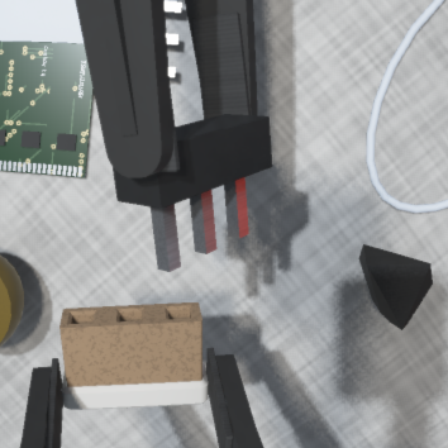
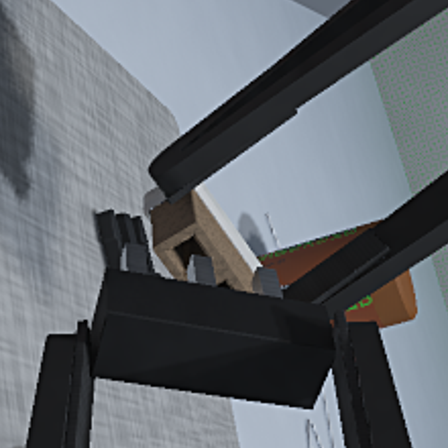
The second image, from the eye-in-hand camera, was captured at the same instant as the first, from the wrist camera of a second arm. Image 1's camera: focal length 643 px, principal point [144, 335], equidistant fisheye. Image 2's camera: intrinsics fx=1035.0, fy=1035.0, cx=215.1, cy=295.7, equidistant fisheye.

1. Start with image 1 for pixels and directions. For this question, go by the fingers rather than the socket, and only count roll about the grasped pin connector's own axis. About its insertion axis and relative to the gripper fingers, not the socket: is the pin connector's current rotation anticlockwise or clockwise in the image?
clockwise

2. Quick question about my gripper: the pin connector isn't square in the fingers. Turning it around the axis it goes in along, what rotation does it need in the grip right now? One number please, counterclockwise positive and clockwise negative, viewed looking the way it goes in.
17.4°

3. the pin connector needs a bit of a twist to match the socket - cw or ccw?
cw

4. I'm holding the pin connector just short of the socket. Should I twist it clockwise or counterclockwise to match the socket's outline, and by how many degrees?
Clockwise, 42.9 degrees.

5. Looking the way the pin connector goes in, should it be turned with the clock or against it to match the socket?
With it

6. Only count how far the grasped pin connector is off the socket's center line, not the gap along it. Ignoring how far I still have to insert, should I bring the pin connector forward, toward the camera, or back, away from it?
I should bring it back.

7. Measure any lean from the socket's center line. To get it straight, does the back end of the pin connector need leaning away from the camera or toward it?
Toward the camera

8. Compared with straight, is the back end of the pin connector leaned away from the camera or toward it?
Away from the camera

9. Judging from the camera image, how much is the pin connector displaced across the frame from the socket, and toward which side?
18.2 mm toward the right

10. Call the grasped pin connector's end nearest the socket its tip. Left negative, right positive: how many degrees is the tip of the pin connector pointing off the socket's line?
4.4°
